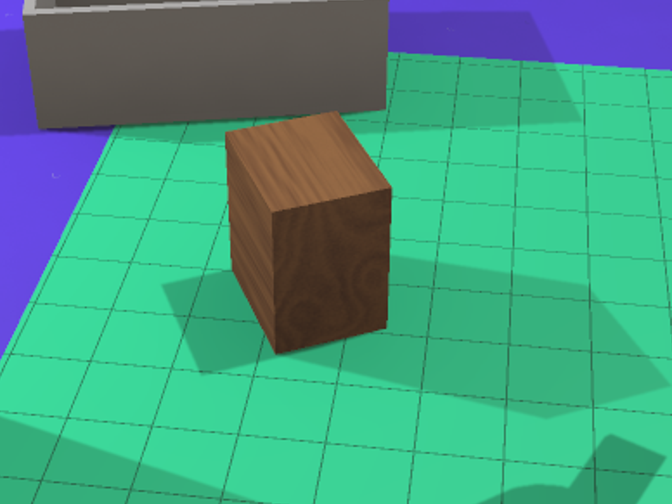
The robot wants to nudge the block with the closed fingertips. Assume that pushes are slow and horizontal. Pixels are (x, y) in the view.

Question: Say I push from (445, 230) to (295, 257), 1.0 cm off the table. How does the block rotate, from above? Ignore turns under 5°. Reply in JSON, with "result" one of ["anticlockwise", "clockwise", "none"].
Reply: {"result": "anticlockwise"}
